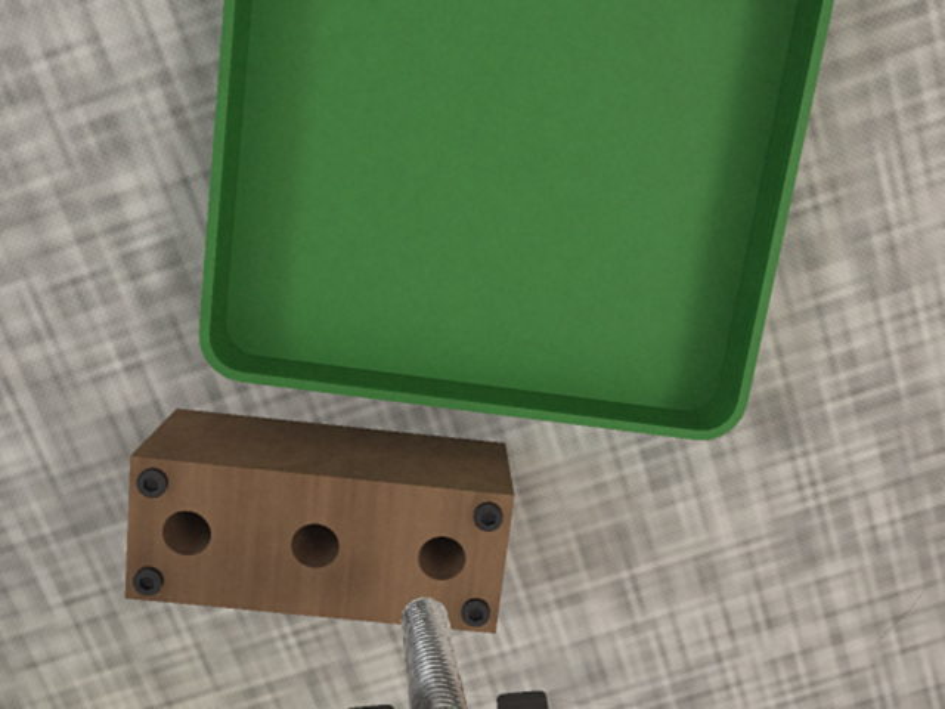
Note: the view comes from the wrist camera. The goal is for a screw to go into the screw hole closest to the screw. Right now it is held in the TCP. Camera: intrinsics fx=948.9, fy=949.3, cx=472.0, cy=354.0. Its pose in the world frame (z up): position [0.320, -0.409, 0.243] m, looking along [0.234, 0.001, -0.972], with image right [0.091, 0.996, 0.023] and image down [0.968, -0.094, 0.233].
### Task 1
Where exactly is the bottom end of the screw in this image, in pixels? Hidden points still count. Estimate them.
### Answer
(424, 617)
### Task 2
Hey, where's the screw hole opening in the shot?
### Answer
(441, 558)
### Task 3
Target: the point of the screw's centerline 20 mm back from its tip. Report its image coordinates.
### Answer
(431, 663)
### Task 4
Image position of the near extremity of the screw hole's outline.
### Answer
(442, 536)
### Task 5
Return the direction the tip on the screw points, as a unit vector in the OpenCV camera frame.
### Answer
[-0.12, -0.16, 0.98]
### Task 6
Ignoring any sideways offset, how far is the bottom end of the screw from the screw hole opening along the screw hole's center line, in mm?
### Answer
24.0 mm
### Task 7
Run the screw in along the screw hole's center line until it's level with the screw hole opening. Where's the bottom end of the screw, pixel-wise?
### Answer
(427, 566)
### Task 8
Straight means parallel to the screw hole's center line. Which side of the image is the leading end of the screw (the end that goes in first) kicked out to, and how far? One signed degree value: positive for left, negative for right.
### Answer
5°
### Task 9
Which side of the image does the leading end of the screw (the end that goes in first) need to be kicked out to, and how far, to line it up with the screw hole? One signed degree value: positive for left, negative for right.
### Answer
-5°
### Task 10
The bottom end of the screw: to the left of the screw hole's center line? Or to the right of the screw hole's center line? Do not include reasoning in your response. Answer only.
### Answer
Left
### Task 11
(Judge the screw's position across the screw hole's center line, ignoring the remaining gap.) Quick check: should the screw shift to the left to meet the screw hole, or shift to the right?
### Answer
It should shift to the right.
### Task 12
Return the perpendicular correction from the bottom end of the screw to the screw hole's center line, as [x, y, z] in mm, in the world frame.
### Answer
[-1.7, 3.7, 0.0]
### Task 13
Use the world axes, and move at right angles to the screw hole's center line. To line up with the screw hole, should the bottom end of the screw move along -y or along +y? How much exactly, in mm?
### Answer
3.7 mm +y
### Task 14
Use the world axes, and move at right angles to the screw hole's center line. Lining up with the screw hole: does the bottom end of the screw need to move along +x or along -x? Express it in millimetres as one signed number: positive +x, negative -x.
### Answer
-1.7
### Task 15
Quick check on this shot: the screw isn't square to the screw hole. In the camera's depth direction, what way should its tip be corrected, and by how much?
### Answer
Toward the camera, 4°
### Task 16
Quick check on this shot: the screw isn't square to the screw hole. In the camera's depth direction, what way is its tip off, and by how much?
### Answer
Away from the camera, 4°
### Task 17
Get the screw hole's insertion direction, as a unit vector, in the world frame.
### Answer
[0.00, 0.00, -1.00]
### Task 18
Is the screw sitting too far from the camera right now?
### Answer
Yes
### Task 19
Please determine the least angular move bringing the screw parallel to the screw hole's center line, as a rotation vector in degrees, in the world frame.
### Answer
[6, 4, 0]
